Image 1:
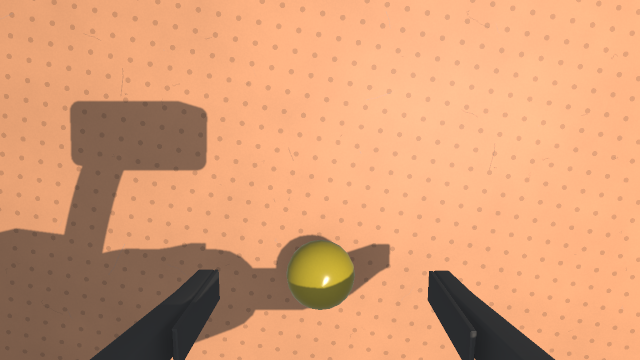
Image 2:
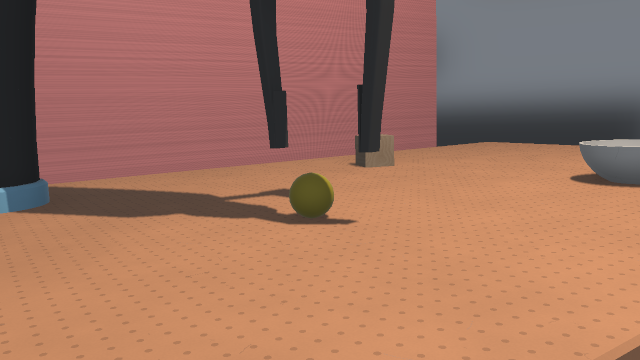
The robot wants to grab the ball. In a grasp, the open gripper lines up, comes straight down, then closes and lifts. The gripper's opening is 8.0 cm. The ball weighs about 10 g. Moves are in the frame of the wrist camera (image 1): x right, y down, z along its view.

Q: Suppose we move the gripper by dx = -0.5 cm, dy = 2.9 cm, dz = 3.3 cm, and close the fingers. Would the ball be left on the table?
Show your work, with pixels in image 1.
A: Open fingertips: [227, 327] and [398, 328]
Their height above the table: 2.0 cm
Way in: clear.
Between the pads: nothing. They close 0.3 cm to the side of it.
Answer: Yes.

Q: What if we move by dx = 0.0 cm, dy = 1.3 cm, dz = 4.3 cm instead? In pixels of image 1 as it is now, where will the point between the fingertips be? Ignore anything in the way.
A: [322, 288]

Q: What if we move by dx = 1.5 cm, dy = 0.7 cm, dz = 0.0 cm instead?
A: [363, 303]

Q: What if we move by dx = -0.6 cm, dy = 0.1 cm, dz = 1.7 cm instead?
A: [309, 276]

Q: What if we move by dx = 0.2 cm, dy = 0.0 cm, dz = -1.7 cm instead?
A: [328, 298]

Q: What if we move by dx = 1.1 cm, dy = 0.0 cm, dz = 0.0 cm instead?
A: [352, 284]

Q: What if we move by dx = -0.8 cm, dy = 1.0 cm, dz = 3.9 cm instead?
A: [307, 283]

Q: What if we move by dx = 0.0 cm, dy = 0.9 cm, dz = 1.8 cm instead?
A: [323, 295]
